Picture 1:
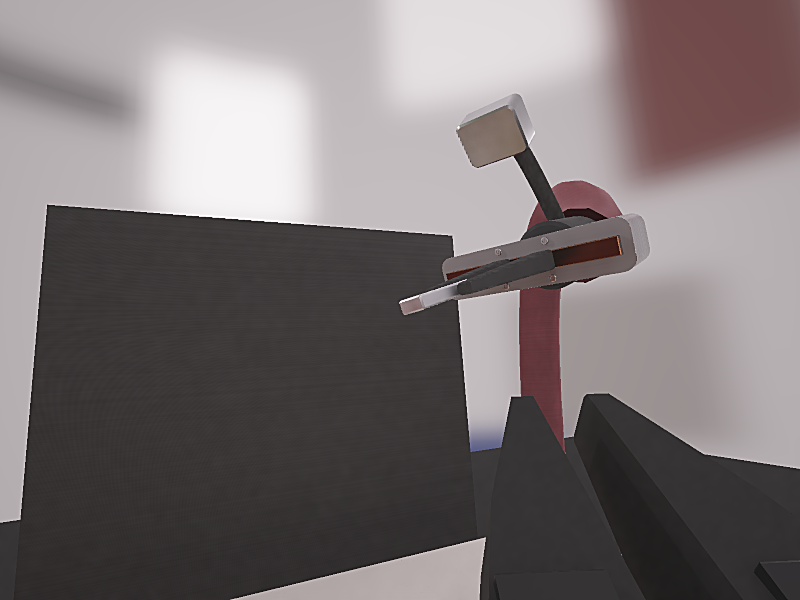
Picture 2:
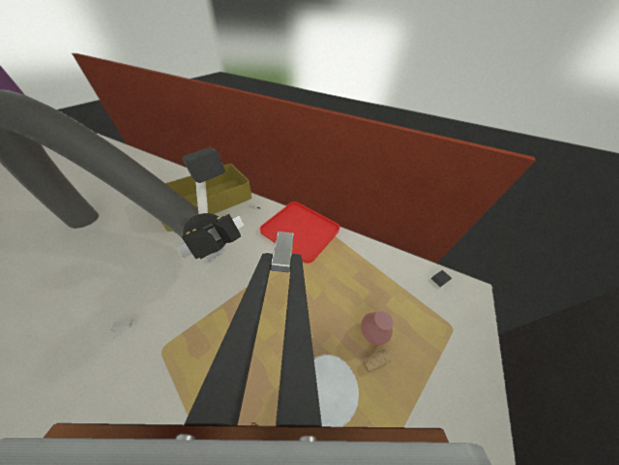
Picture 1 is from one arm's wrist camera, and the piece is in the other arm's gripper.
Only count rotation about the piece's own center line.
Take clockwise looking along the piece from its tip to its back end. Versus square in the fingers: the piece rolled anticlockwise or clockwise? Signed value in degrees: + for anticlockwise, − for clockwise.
6
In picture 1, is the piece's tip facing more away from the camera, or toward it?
toward
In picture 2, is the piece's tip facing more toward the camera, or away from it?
away
